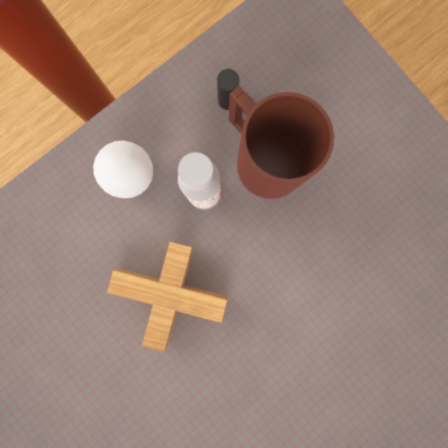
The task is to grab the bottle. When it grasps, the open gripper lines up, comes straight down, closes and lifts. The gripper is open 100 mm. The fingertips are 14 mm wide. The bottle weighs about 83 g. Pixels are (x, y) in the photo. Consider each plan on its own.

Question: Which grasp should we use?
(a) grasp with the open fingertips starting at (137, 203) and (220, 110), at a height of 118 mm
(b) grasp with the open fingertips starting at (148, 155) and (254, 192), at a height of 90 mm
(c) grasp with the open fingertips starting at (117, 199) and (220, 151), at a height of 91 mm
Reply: (b)

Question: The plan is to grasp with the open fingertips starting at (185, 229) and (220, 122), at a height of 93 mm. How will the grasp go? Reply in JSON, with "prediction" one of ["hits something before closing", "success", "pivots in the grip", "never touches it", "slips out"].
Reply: {"prediction": "success"}

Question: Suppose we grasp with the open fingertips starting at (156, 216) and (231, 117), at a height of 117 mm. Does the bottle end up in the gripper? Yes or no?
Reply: No

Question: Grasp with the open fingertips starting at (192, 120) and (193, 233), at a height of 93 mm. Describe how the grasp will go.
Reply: It's held firmly, and lifts cleanly.

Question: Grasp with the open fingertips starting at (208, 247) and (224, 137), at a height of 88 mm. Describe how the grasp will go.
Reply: A finger catches its edge, and pushes it aside.

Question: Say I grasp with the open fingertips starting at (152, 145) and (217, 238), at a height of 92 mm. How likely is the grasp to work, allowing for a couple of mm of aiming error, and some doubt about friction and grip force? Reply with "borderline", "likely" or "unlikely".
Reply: unlikely

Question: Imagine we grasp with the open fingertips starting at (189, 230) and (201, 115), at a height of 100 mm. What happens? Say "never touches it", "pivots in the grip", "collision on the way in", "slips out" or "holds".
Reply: holds

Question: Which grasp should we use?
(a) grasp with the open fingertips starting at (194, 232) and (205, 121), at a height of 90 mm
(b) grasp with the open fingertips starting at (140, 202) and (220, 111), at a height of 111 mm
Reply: (a)

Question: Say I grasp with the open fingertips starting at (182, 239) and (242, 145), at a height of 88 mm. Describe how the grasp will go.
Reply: A finger hits the mug on the way in.

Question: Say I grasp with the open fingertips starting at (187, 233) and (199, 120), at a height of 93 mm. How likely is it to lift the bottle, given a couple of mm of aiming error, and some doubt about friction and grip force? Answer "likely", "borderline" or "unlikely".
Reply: likely
